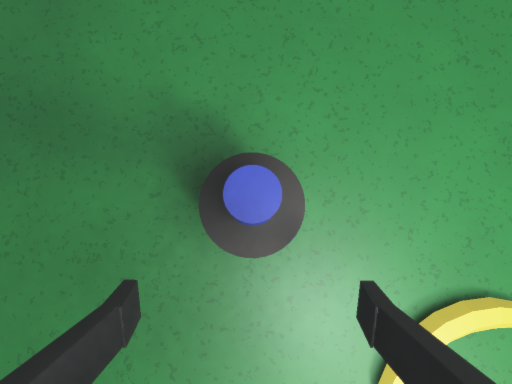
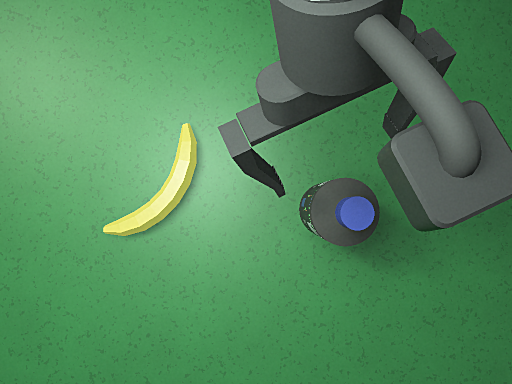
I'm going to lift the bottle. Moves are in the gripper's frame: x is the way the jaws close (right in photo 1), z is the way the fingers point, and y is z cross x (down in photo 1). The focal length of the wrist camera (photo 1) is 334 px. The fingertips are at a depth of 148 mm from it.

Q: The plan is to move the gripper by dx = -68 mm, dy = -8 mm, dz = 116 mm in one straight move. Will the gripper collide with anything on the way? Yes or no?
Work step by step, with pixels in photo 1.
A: Path of the gripper's tip: (249, 298) to (161, 199)
Height above the table: 146 mm to 44 mm
After 55 mm, a finger hits the bottle at (286, 230).
Answer: Yes

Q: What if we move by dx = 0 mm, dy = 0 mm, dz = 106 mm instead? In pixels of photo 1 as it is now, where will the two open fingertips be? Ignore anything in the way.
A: (184, 214) and (314, 215)

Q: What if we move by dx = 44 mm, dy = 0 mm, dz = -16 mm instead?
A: (238, 322) and (478, 322)

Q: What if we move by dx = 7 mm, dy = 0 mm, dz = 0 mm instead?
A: (155, 298) and (373, 299)

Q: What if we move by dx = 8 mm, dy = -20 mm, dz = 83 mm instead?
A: (188, 199) and (334, 200)
